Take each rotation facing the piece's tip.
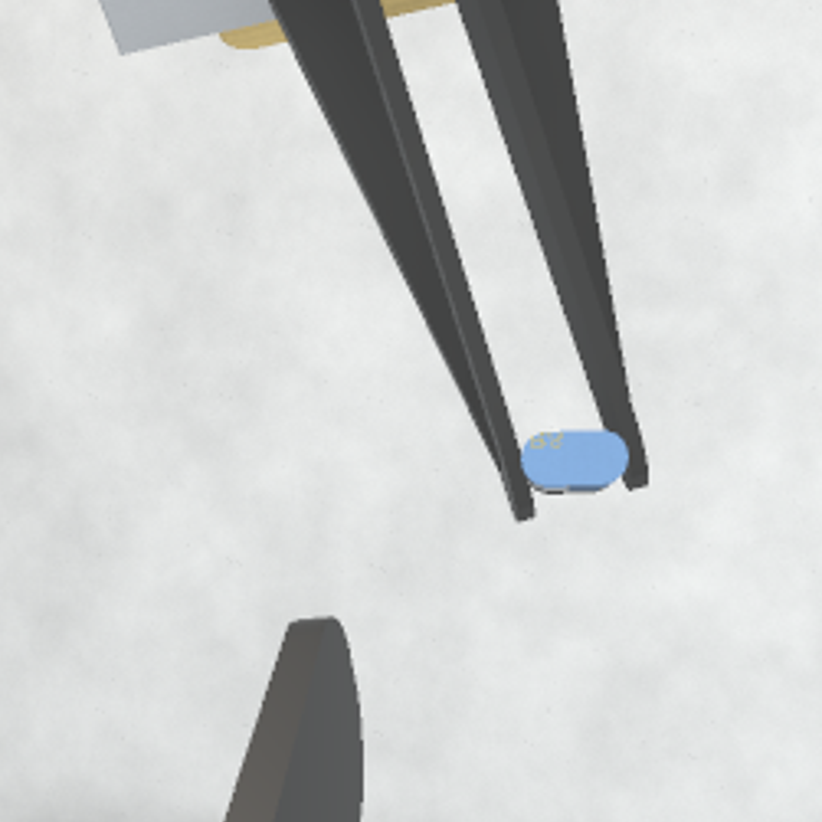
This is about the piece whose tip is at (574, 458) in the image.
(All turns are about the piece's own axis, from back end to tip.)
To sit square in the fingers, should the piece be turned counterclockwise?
Yes
